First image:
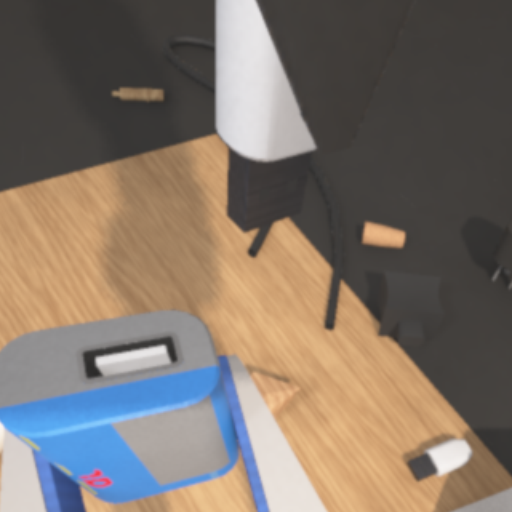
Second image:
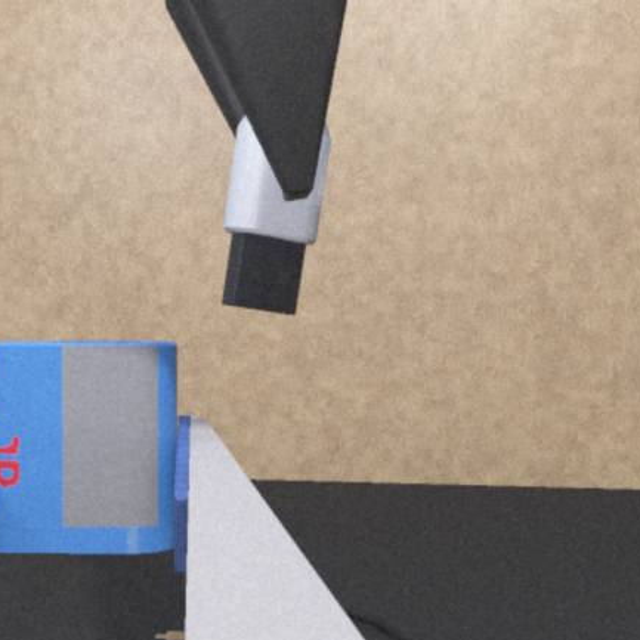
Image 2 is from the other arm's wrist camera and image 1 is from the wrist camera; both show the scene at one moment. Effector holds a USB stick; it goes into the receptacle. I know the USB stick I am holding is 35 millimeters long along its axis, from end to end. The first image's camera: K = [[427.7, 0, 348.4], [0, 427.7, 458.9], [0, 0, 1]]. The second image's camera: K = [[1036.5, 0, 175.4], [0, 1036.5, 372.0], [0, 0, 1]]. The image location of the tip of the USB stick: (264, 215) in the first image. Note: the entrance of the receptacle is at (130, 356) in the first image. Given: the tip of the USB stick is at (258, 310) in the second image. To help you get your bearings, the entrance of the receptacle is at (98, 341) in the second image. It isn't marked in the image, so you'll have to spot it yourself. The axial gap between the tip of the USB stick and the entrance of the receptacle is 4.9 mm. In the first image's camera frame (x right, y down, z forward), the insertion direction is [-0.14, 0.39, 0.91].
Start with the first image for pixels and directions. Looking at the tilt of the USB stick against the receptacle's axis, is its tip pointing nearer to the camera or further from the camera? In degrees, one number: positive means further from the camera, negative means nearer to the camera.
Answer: 0
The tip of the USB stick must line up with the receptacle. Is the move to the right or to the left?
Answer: left
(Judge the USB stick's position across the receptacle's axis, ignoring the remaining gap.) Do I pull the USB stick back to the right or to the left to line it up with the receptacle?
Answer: left
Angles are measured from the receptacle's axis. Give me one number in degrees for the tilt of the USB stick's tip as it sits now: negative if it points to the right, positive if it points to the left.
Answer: +8°
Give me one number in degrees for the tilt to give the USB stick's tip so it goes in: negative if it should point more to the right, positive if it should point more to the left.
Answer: -8°
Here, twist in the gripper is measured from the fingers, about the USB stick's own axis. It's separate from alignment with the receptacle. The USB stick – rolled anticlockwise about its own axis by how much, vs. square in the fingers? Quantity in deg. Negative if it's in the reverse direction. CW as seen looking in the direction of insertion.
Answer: +24
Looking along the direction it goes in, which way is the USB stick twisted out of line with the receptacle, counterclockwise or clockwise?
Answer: It's twisted 24° counterclockwise out of line.
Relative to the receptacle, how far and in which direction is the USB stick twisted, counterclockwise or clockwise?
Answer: It's twisted 24° counterclockwise.
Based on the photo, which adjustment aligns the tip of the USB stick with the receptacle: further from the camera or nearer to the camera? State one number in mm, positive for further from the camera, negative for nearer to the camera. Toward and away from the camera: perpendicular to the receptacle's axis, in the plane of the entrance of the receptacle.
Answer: -20
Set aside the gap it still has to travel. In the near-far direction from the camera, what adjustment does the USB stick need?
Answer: Move it nearer the camera.
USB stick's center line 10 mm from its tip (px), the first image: (271, 150)
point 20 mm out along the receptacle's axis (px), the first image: (65, 237)
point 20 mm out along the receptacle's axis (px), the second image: (98, 206)
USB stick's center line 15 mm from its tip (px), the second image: (271, 220)
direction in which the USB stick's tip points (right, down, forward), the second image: [-0.14, 0.99, 0.05]
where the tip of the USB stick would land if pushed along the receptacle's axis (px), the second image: (258, 339)
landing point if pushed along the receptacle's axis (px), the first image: (266, 240)
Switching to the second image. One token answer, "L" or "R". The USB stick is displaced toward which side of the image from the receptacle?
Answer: R
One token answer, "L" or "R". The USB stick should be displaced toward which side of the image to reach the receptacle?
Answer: L
